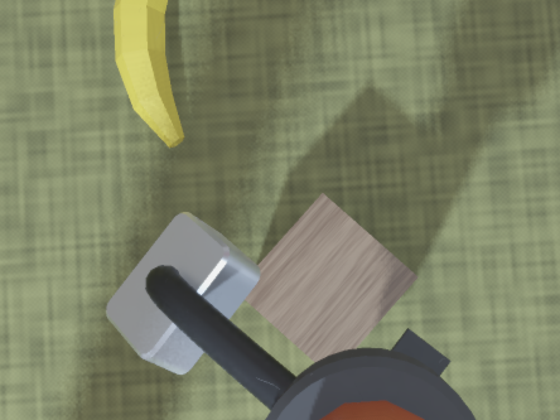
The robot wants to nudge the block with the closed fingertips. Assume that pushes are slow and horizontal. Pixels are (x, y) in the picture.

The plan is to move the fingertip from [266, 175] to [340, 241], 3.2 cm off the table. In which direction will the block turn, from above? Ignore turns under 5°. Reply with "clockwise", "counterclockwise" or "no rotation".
clockwise
